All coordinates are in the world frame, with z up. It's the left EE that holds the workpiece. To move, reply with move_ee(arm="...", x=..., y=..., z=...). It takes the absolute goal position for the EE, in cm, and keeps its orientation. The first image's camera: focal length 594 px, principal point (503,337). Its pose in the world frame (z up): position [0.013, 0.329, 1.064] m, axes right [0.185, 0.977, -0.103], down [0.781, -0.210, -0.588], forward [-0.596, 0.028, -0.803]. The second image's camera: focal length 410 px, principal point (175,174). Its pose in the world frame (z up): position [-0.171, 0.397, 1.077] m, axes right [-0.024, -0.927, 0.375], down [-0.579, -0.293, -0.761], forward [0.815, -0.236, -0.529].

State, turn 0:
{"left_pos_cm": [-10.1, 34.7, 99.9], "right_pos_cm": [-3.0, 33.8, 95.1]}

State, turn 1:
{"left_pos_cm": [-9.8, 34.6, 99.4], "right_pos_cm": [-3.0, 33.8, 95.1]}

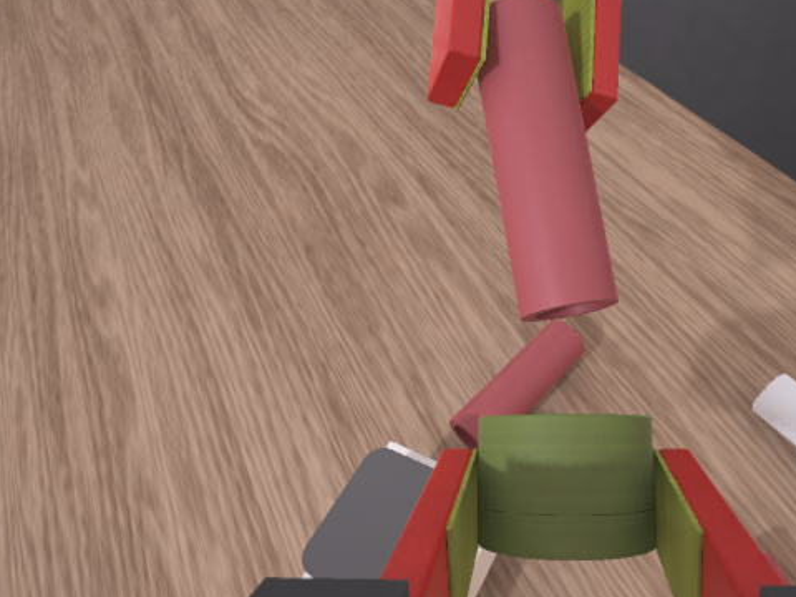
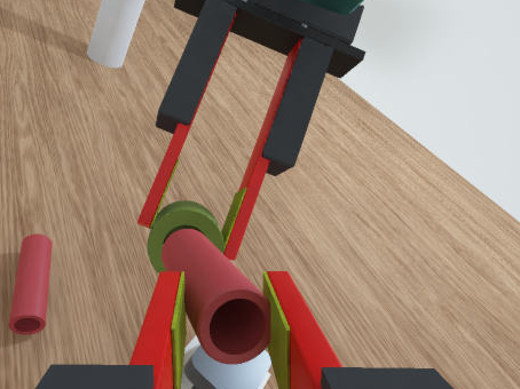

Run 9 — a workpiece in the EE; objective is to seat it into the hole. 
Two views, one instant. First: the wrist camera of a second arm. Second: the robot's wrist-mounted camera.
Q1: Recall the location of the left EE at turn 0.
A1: [-10.1, 34.7, 99.9]
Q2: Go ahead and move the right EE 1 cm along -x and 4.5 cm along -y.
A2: move_ee(arm="right", x=-4.0, y=29.3, z=95.1)
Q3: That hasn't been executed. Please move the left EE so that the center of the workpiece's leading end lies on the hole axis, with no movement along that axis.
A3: move_ee(arm="left", x=-10.0, y=34.5, z=99.1)
